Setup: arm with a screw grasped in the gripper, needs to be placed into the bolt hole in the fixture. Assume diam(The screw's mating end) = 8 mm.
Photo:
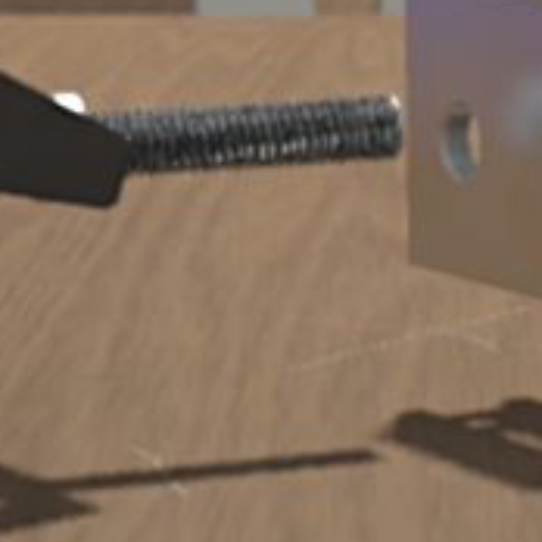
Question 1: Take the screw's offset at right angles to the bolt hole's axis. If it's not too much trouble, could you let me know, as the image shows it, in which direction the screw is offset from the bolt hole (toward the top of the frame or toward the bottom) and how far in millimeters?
Toward the top of the frame, 2.2 mm

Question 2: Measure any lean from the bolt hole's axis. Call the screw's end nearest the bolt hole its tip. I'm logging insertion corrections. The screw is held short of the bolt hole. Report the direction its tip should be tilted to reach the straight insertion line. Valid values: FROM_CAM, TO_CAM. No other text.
FROM_CAM
